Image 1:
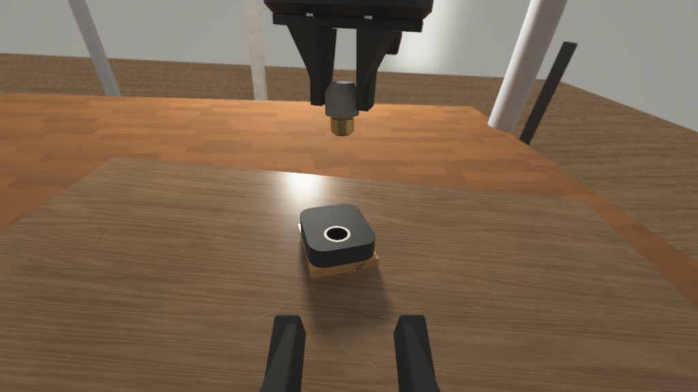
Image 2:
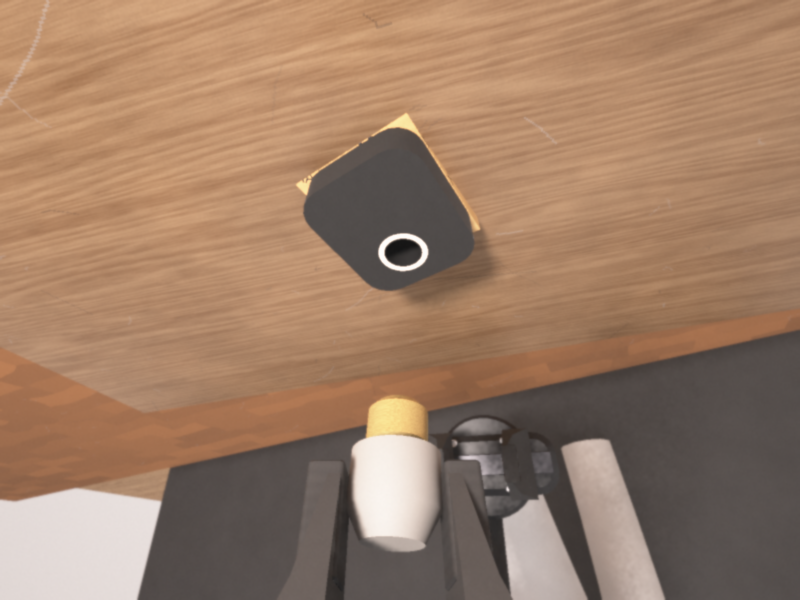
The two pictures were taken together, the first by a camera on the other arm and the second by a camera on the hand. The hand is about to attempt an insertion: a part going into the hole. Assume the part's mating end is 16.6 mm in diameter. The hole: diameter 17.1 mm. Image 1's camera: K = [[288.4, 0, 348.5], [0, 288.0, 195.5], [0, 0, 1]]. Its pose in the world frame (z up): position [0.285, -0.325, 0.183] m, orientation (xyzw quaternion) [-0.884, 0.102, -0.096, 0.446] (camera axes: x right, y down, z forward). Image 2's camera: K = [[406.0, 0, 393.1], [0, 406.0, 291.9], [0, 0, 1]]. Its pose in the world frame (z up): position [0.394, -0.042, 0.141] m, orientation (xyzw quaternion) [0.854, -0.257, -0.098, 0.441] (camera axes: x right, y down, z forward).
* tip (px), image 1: (342, 134)
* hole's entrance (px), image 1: (337, 233)
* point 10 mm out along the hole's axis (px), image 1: (337, 223)
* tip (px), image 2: (398, 405)
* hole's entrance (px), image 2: (403, 252)
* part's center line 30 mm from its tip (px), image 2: (393, 521)
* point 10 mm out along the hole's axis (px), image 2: (403, 268)
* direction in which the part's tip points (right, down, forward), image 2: [0.05, -0.73, 0.68]
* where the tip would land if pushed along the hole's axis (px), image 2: (399, 231)
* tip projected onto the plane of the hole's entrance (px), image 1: (339, 225)
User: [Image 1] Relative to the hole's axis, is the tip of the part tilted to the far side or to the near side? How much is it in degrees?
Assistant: near side, 1 degree
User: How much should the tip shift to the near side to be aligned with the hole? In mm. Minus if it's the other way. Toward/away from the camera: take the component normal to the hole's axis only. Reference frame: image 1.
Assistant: +12.2
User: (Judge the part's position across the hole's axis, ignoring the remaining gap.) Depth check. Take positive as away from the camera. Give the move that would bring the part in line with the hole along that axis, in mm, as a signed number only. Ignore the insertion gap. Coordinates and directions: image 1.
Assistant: -12.2
